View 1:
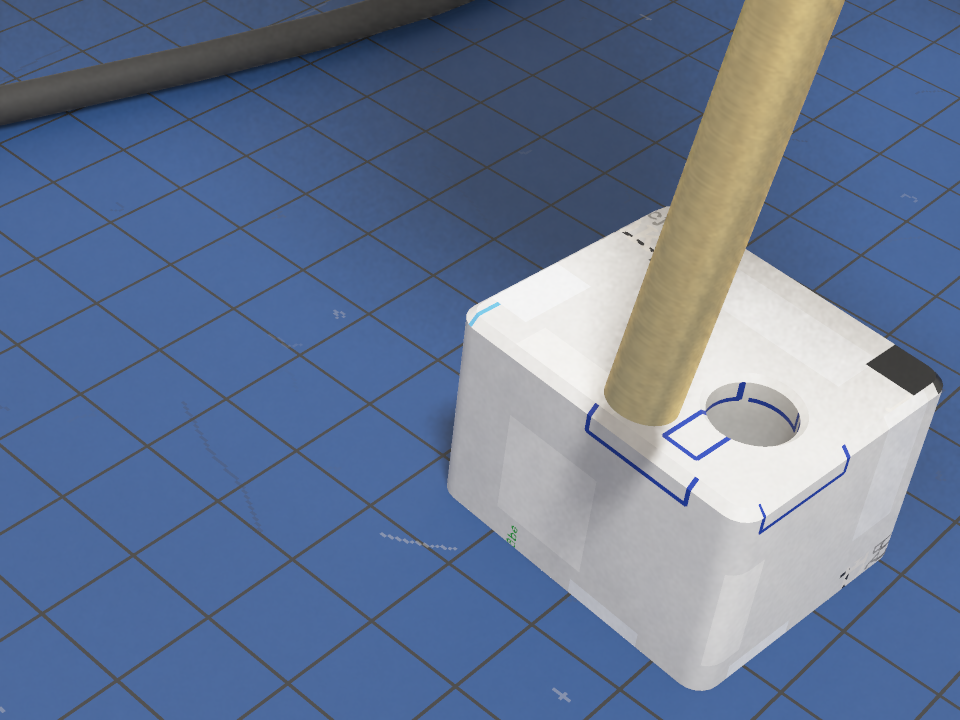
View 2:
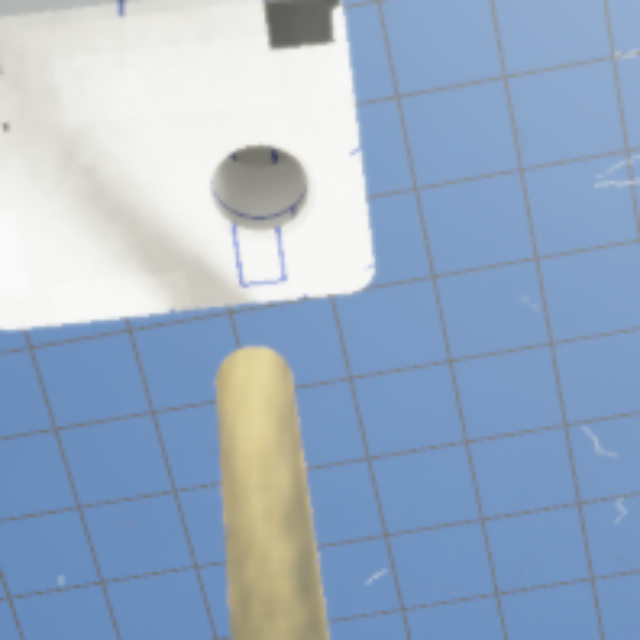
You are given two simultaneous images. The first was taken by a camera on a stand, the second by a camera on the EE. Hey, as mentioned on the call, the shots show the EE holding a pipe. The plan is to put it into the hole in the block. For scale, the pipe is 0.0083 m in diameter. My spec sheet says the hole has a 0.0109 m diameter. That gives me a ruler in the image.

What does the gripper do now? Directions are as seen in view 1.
Tilt the pipe's back end 7° left and 5° towards the camera, pivoting on its leading end. Move the pipe 12.0 mm right and 13.5 mm away from the camera. Then guide it straight in.
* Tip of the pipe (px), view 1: [642, 399]
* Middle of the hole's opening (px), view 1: [754, 408]
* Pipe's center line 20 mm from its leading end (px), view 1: [700, 246]
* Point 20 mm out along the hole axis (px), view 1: [790, 269]
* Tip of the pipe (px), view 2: [254, 381]
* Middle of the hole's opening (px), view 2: [259, 192]
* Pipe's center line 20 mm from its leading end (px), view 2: [264, 485]
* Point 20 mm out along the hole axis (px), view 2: [261, 300]
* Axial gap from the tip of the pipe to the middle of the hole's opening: 9.1 mm
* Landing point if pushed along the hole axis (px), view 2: [253, 331]
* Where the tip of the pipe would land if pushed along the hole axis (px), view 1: [629, 462]
